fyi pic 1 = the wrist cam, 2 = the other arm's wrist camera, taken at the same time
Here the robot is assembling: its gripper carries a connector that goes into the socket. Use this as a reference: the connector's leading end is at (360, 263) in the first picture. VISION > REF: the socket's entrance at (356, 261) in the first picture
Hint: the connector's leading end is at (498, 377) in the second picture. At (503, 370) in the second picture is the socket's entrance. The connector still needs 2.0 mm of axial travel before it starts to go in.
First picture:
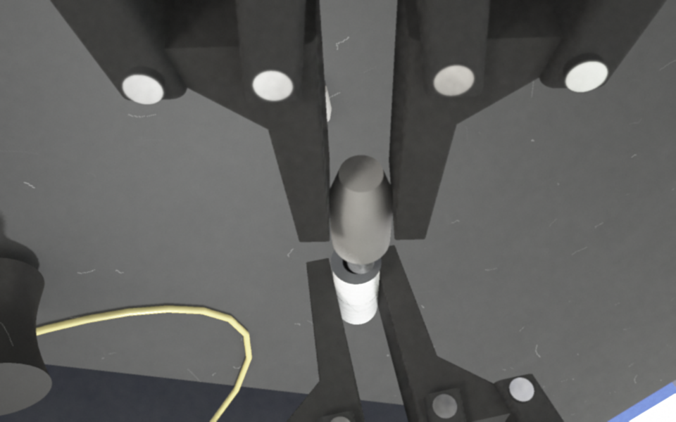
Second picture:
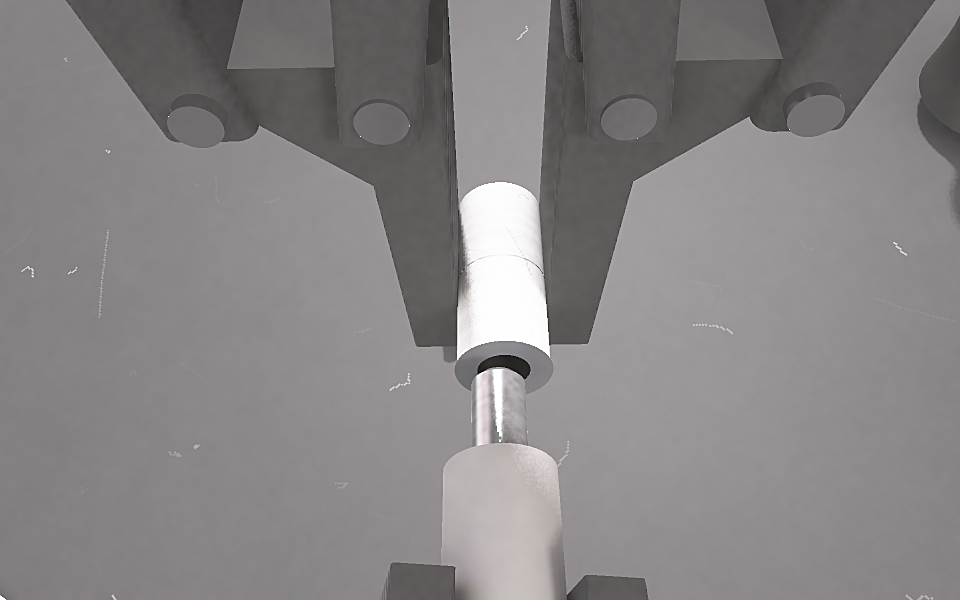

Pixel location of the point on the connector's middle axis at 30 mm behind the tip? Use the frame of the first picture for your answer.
(361, 183)

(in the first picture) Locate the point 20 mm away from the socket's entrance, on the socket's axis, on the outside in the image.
(355, 213)

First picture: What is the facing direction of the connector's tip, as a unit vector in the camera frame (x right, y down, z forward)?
[0.03, 0.50, 0.86]

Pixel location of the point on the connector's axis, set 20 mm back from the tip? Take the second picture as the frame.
(502, 562)

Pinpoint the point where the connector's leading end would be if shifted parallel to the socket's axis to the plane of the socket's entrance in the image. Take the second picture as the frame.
(497, 361)

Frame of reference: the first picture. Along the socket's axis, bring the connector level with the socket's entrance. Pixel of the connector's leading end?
(360, 267)

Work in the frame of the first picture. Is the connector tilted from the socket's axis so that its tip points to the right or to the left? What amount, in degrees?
0 deg

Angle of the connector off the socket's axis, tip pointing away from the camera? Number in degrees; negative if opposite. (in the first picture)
0

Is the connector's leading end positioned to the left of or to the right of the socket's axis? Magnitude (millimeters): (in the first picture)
right, 1 mm

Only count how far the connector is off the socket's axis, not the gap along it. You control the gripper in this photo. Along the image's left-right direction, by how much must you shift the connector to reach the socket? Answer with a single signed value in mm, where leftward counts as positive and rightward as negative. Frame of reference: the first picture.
+1 mm

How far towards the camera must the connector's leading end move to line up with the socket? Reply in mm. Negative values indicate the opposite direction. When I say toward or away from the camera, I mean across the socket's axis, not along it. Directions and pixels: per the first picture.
-1

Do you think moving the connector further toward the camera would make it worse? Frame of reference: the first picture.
Yes
